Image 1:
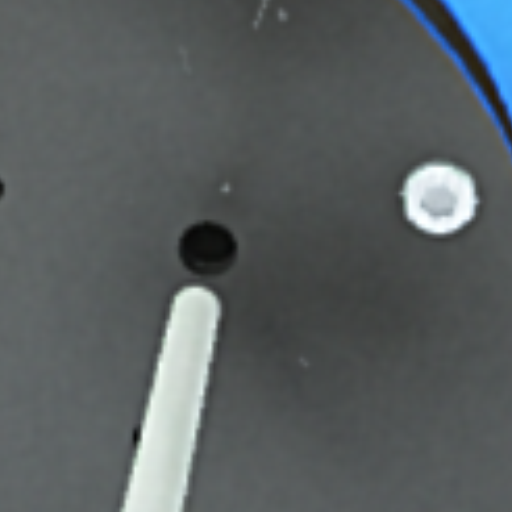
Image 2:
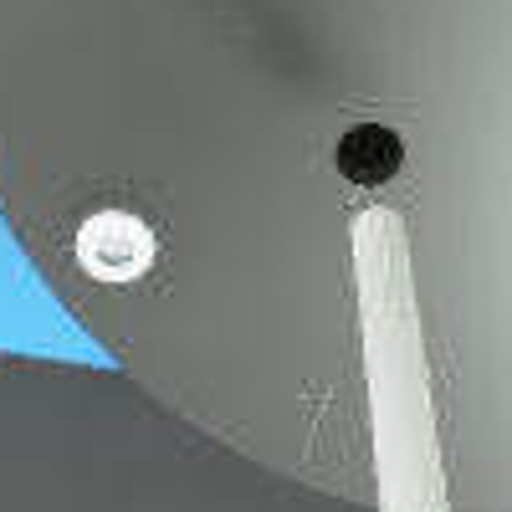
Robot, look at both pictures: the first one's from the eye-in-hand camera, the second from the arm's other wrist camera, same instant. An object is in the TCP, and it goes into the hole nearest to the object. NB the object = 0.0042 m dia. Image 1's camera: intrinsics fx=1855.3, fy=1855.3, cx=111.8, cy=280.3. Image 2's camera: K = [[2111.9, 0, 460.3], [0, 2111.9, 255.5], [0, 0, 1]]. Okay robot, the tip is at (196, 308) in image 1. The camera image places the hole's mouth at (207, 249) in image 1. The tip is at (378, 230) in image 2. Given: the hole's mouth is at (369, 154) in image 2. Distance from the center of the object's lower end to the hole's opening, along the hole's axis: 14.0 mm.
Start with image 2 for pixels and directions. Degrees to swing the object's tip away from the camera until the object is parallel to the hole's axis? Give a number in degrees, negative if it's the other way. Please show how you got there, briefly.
Tip at (378, 230)
30 mm back along its center line: (404, 433)
If it were straight, that would be at (404, 435)
The difference has a component of 1.4 px toward the camera
At about 12.53 px/mm, that's 1.4 / 12.53 = 0.1 mm
Its rear end leans asin(0.1 / 30) = 0° that way
So: 0
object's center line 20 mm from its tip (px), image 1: (174, 410)
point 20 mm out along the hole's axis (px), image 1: (188, 336)
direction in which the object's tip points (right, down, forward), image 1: [0.13, -0.41, 0.90]
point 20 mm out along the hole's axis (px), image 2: (384, 265)
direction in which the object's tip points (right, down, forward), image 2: [-0.09, -0.47, 0.88]
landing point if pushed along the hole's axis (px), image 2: (368, 155)
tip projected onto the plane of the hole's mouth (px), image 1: (209, 249)
